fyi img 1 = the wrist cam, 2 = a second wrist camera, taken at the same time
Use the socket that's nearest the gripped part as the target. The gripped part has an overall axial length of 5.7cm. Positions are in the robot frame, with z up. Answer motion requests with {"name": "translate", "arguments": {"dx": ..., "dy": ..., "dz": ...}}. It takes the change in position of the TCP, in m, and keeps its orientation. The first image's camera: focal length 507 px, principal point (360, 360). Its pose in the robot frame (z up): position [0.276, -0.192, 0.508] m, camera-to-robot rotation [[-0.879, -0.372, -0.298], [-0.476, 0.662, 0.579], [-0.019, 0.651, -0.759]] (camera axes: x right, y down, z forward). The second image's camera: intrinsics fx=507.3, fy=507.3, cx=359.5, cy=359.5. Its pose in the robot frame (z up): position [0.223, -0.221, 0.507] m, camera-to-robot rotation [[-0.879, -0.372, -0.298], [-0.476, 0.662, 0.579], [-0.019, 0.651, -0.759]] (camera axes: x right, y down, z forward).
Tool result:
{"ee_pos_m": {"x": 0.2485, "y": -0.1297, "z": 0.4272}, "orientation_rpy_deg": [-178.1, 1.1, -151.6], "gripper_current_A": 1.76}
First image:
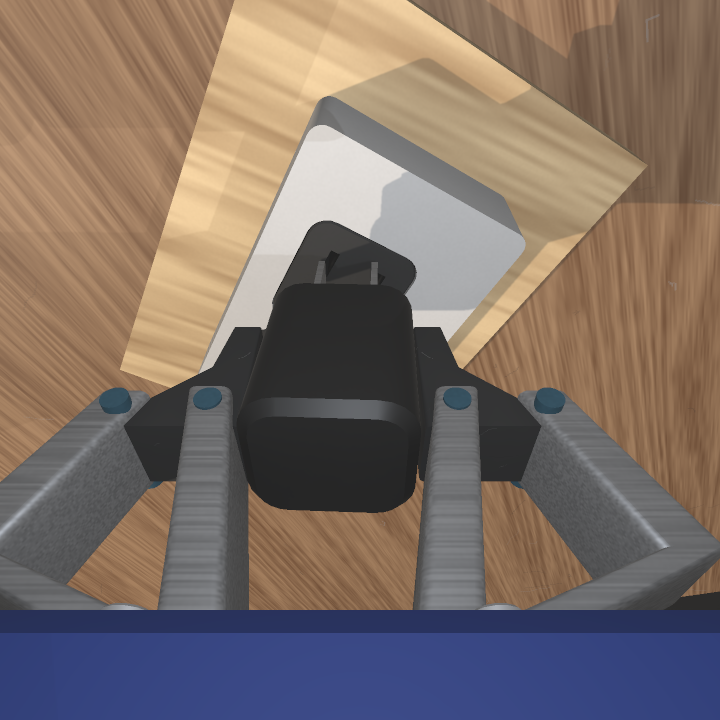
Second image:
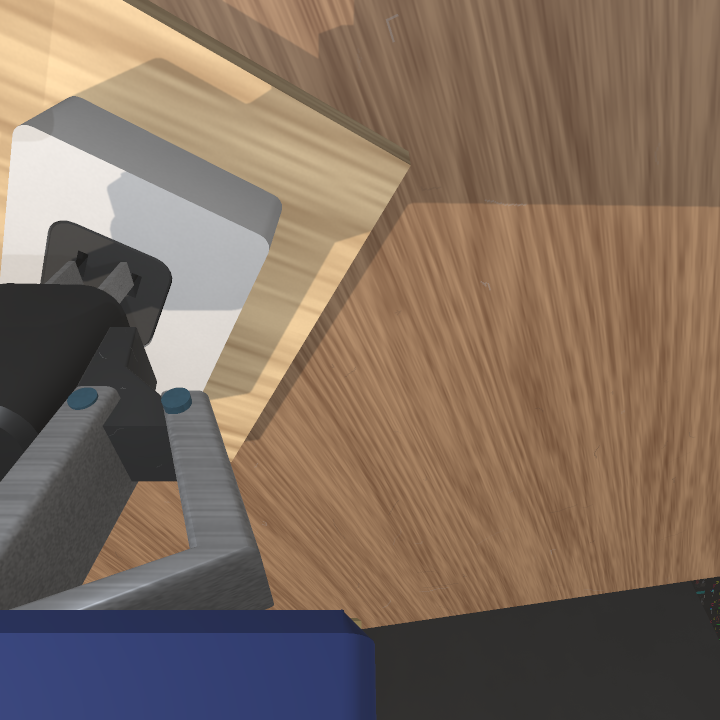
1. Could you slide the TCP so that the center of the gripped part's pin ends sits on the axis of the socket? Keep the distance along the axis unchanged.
{"name": "translate", "arguments": {"dx": 0.0012, "dy": 0.0011, "dz": 0.0000}}
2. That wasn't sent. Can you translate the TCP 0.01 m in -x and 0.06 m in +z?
{"name": "translate", "arguments": {"dx": -0.0100, "dy": 0.0000, "dz": 0.0600}}
